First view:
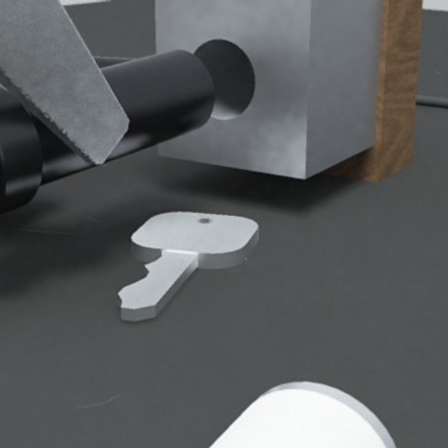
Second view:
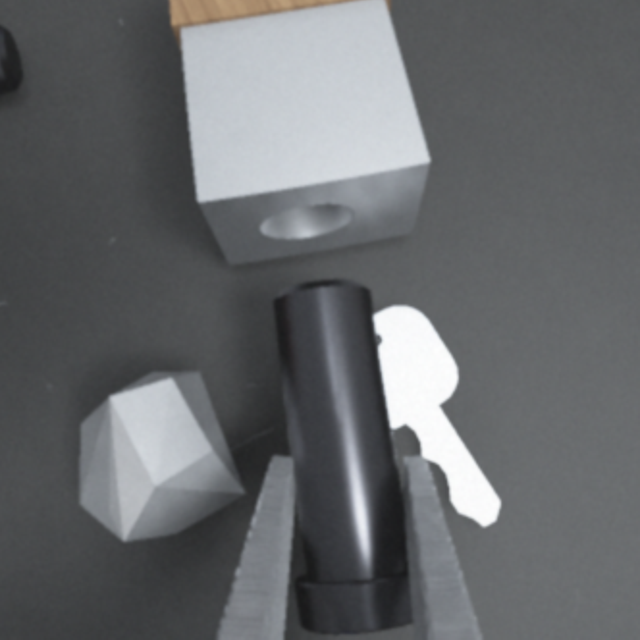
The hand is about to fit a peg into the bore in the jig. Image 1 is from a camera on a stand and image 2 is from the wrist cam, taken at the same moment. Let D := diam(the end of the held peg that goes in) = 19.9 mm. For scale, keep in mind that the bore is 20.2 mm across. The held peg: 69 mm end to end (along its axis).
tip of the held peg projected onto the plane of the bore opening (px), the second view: [307, 222]
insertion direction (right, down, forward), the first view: [0.63, -0.28, 0.73]
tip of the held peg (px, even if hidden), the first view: [186, 89]
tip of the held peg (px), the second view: [320, 288]
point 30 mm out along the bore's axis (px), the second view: [335, 358]
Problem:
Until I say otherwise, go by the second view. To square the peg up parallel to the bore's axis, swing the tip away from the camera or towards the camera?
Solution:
away
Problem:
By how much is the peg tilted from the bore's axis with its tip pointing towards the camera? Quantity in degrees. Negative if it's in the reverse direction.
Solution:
2
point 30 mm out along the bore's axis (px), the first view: [148, 100]
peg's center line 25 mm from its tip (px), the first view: [116, 111]
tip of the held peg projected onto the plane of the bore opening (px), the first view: [220, 79]
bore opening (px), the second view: [307, 222]
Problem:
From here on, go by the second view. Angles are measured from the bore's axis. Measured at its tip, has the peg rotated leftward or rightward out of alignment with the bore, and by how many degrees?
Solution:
Rightward, 4°
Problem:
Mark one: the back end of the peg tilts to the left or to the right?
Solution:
left
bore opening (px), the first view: [220, 79]
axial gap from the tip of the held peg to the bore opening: 14.9 mm
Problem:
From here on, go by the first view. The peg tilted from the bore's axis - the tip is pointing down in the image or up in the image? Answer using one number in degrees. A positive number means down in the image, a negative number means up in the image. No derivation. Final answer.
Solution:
0
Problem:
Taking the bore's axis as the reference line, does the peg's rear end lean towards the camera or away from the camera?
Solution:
away
